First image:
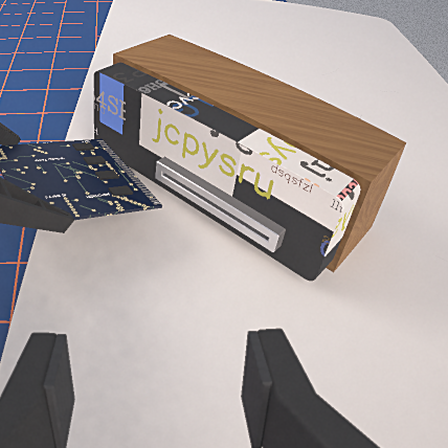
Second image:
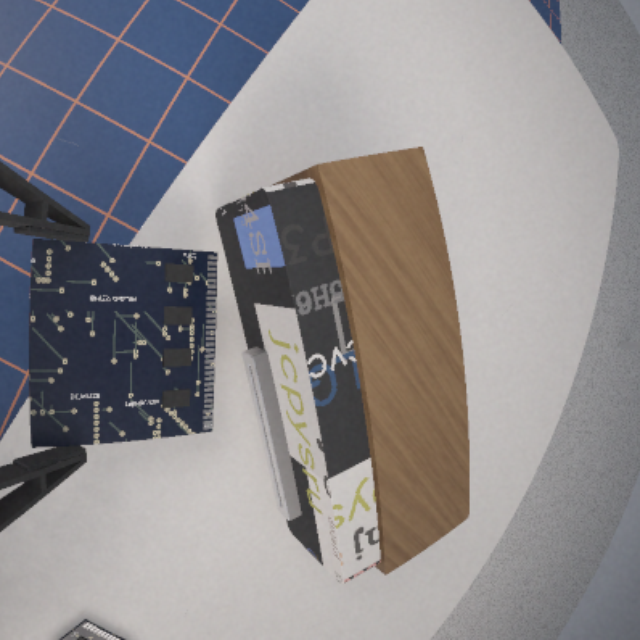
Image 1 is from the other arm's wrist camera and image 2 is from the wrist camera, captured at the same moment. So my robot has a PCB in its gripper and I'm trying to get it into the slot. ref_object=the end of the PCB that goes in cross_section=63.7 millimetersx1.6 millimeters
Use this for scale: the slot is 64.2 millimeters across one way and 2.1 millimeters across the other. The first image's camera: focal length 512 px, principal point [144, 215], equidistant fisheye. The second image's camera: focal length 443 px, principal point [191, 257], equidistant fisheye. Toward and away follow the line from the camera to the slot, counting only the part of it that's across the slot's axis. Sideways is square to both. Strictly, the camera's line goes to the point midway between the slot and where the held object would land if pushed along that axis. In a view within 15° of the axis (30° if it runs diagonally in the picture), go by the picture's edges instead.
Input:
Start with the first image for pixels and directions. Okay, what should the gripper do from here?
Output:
Tilt the PCB's tail end 21.0 degrees toward the bottom of the picture, pivoting on its leading end. Move the PCB 35.2 mm toward the bottom of the picture and 26.5 mm to the near side. Then push it straight in.

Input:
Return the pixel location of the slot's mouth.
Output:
[212, 204]

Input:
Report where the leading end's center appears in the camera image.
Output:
[129, 170]

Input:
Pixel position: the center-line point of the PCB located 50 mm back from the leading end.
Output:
[34, 179]

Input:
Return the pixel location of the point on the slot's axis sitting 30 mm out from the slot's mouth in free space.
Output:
[169, 235]

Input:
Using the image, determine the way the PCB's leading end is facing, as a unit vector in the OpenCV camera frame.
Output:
[0.84, -0.12, 0.52]

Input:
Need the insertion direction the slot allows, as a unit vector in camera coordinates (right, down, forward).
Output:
[0.70, -0.45, 0.56]

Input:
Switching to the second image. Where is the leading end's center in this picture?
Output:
[214, 343]

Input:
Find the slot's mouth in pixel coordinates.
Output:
[266, 442]

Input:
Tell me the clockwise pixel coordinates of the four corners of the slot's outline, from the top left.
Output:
[248, 366], [250, 367], [282, 507], [279, 505]

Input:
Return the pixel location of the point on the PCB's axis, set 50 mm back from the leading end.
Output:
[72, 346]

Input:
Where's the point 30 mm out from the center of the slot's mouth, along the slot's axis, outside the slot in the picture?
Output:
[192, 469]

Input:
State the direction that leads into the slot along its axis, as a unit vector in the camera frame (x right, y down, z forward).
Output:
[0.94, -0.24, 0.26]

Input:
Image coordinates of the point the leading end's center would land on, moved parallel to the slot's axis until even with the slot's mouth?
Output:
[242, 334]

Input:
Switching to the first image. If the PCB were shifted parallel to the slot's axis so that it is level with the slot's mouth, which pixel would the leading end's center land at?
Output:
[144, 161]

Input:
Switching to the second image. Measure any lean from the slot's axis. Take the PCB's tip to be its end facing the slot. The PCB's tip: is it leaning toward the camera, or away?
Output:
away

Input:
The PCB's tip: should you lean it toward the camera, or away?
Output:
toward
